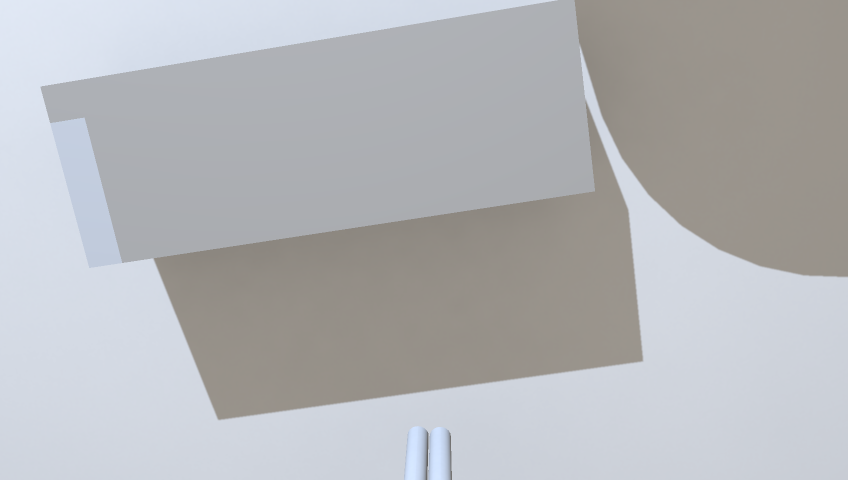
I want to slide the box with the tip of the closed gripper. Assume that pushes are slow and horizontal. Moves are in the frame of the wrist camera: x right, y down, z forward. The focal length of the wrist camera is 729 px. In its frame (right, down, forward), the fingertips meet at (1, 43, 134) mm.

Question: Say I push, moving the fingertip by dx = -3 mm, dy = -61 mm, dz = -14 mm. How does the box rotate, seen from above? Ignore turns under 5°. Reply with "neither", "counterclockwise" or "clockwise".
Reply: counterclockwise
